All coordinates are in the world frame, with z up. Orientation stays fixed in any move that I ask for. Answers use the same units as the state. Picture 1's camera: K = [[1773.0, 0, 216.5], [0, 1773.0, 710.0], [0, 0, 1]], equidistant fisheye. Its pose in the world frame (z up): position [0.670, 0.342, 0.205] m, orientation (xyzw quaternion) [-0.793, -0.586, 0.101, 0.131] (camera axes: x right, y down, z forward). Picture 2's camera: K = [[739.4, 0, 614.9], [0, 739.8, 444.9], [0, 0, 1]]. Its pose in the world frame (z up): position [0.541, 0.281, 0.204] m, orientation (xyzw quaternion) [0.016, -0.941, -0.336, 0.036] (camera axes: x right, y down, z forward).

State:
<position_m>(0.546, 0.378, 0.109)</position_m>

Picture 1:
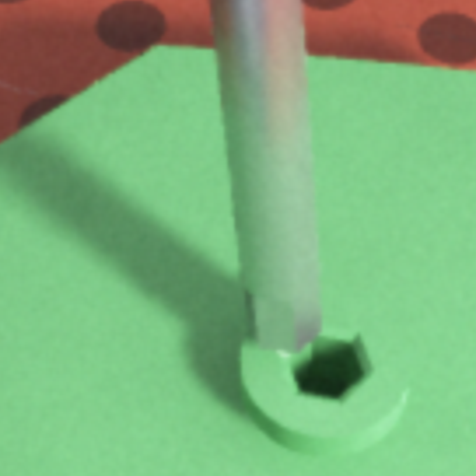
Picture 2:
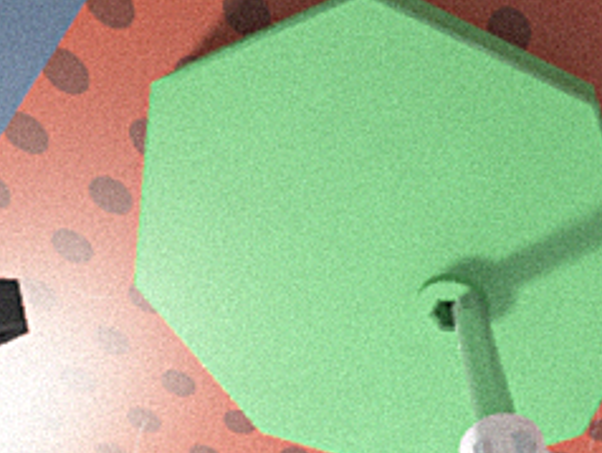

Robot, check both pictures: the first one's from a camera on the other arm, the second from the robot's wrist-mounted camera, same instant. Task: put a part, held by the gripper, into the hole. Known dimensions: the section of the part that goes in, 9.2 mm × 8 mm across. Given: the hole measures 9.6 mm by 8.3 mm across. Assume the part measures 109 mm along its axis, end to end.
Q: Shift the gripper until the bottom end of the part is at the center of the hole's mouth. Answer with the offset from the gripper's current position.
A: (0.005, 0.003, -0.001)

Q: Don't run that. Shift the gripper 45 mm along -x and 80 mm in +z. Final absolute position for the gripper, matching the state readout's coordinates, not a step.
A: (0.501, 0.378, 0.189)
